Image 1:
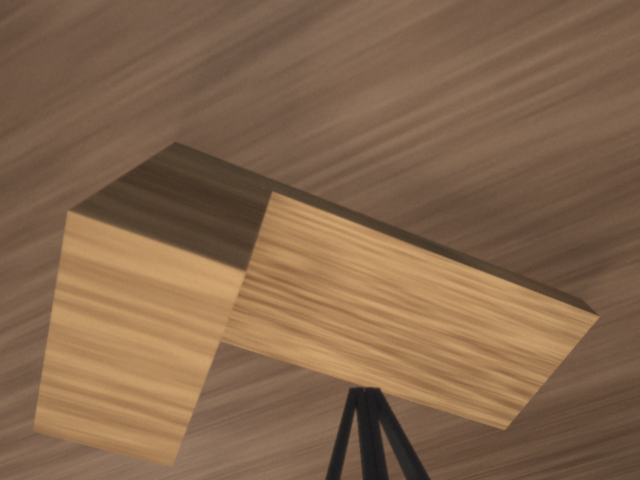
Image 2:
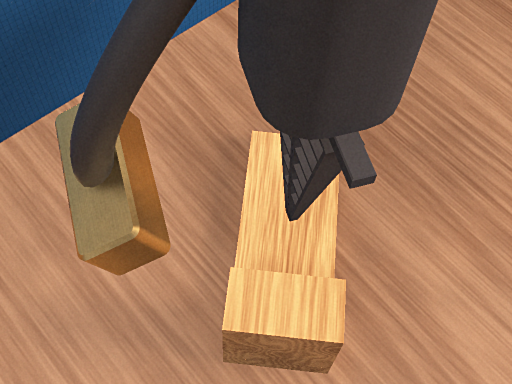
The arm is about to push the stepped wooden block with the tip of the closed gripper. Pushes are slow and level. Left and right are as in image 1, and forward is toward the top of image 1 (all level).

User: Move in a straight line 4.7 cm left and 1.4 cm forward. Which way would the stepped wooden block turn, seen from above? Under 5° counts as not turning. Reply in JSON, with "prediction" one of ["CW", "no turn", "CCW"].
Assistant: {"prediction": "no turn"}
